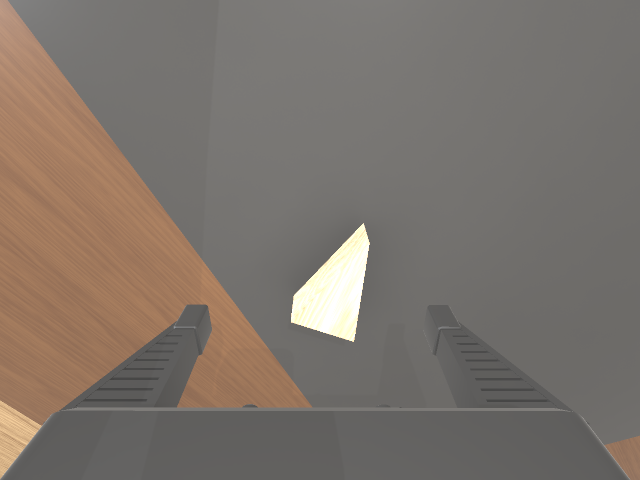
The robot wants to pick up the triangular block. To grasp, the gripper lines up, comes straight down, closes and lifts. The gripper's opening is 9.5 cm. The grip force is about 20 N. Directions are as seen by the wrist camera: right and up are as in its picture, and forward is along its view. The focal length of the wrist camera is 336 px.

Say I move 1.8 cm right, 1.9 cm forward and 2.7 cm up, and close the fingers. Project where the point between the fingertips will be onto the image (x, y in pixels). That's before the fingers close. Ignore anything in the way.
(354, 255)

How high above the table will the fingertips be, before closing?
2.0 cm

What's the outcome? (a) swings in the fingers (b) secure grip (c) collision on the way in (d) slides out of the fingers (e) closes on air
b
